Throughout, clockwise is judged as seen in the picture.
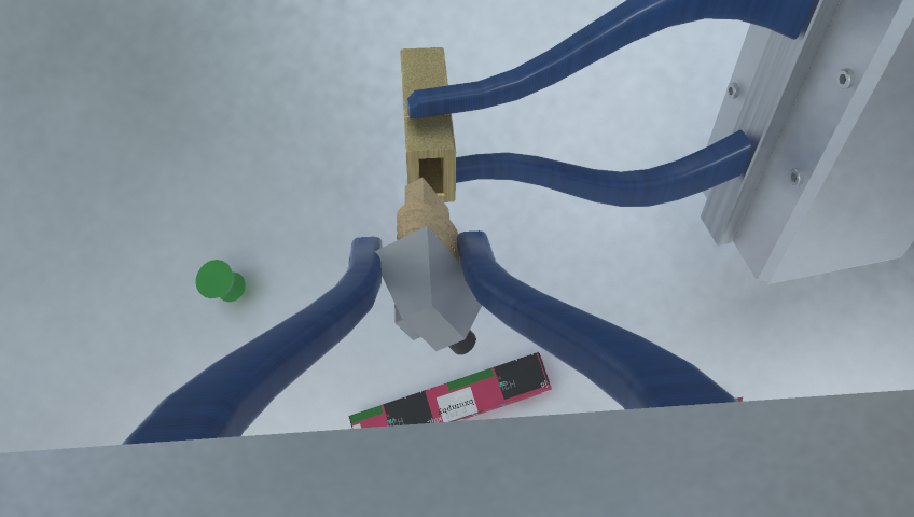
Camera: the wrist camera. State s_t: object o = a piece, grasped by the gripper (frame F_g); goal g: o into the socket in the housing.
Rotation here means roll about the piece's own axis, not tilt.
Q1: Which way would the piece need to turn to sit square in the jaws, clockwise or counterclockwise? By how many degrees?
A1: 31° clockwise

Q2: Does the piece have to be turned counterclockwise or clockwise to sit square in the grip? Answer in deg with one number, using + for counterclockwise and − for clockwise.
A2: -31
